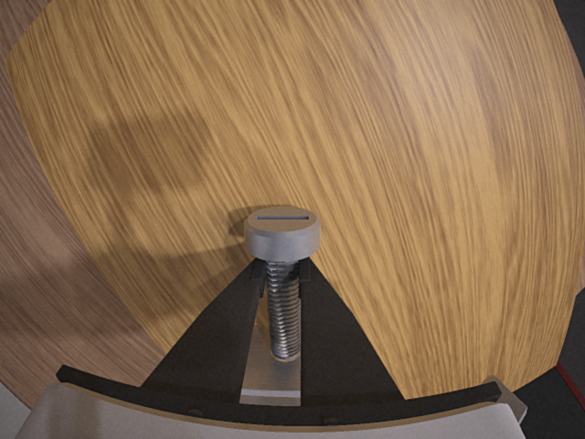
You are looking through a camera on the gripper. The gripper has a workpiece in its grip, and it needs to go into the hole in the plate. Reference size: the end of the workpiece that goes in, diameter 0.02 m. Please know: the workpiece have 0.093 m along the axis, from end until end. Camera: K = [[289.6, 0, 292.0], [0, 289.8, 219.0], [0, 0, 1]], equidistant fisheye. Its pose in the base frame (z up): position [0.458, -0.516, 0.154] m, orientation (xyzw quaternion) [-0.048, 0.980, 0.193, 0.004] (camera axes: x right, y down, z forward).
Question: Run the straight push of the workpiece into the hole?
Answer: Yes. It's lined up and straight, so slide it straight in.

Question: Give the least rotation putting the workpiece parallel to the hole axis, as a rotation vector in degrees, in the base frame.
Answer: [0, 0, 0]

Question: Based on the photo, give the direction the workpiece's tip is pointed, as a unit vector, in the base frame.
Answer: [-0.10, 0.99, 0.00]

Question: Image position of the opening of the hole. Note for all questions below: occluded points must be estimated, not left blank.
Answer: [285, 350]

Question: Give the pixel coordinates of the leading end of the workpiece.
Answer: [285, 350]

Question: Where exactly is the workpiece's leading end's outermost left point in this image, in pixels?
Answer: [272, 350]

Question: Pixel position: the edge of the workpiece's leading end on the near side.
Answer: [286, 360]

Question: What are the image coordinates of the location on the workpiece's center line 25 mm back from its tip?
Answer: [284, 322]

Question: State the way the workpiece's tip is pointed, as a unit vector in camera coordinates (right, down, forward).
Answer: [0.01, 0.93, 0.37]

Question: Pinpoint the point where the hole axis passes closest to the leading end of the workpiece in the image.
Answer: [285, 349]

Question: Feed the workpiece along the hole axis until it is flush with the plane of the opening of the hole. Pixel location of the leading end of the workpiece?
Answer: [285, 350]
